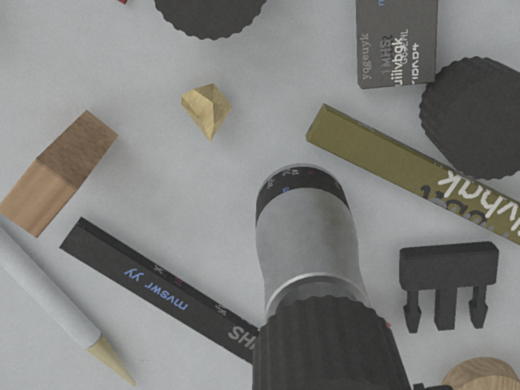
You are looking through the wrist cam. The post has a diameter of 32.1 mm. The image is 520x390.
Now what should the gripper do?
It's lined up and straight, so guide it straight on.
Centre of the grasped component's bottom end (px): (323, 354)
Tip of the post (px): (318, 318)
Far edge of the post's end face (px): (324, 358)
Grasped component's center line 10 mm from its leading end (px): (327, 380)
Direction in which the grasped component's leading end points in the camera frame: [0.00, -0.42, 0.91]
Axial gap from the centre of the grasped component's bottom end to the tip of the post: 15 mm
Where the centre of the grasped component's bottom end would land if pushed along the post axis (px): (318, 318)
